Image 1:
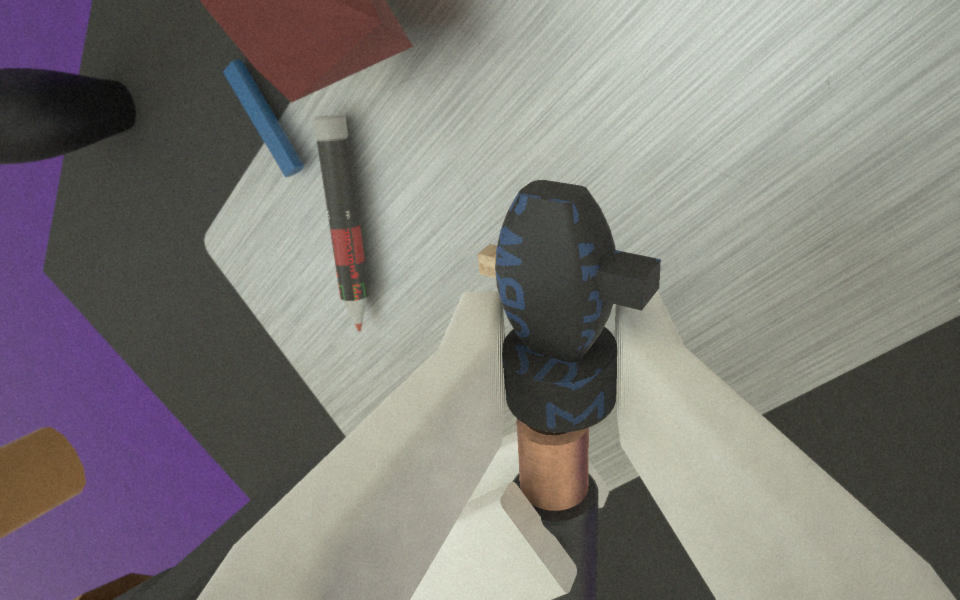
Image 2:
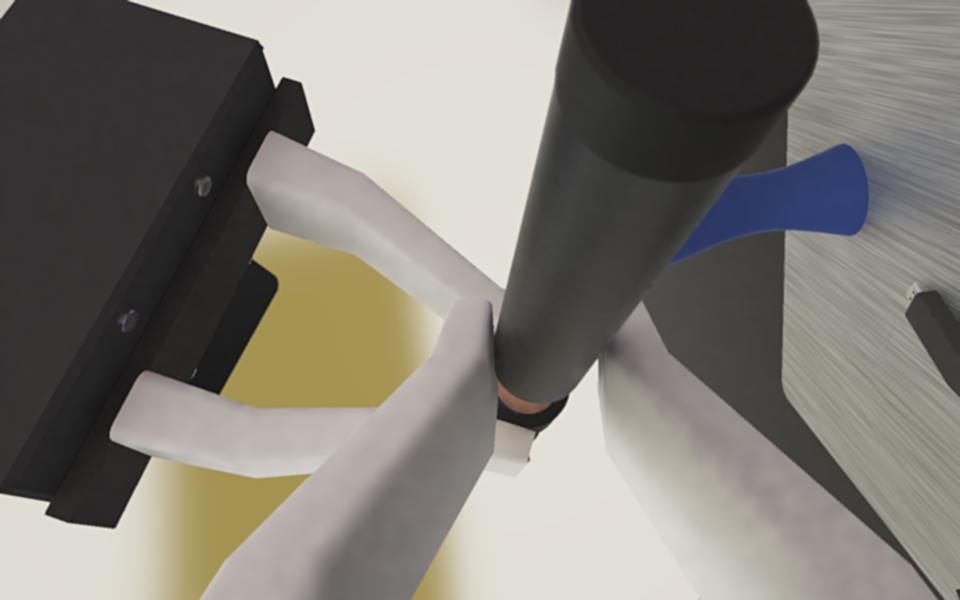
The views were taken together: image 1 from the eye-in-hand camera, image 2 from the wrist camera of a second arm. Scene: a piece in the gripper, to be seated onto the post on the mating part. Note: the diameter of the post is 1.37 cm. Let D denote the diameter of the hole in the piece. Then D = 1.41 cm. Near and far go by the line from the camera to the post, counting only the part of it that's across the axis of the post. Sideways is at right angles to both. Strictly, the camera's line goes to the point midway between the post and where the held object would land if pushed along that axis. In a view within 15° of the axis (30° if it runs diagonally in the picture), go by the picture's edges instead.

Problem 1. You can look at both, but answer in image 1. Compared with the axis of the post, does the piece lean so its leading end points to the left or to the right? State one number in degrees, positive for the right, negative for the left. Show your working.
Leading end at (560, 395)
30 mm back along its center line: (555, 252)
If it were straight, that would be at (558, 249)
The difference has a component of 3.6 px to the left
At about 6.19 px/mm, that's 3.6 / 6.19 = 0.6 mm
Its tail end leans asin(0.6 / 30) = 1° that way, so its leading end points to the right
Answer: 1
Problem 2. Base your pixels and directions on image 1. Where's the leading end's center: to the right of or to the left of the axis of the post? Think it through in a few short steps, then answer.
Leading end at (560, 395), post at (552, 415)
Gap along the axis ≈ 4.7 mm
Pushed straight on, it lands at (560, 415)
Its miss has a component of 8.4 px to the right
Scale that way ≈ 5.33 px/mm
Offset = 8.4 / 5.33 = 1.6 mm
Answer: Right
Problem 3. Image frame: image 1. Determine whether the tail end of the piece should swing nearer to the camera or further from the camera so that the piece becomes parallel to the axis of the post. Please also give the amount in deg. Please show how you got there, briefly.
Leading end at (560, 395)
30 mm back along its center line: (555, 252)
If it were straight, that would be at (558, 249)
The difference has a component of 2.9 px nearer to the camera
At about 2.72 px/mm, that's 2.9 / 2.72 = 1.1 mm
Its tail end leans asin(1.1 / 30) = 2° that way, so its leading end points further from the camera
Answer: 2 degrees further
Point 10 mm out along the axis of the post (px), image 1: (551, 372)
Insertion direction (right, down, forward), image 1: [0.07, 0.86, 0.50]
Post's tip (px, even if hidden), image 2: (526, 383)
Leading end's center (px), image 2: (525, 382)
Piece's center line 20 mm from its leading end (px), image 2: (513, 403)
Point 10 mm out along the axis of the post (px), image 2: (521, 394)
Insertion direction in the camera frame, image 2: [0.06, -0.37, -0.93]
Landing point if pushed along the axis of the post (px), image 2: (528, 376)
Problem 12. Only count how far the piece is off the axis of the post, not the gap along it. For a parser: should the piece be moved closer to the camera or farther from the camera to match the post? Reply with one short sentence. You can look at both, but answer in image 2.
It should be moved closer to the camera.
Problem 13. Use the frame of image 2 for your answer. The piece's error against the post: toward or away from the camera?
Away
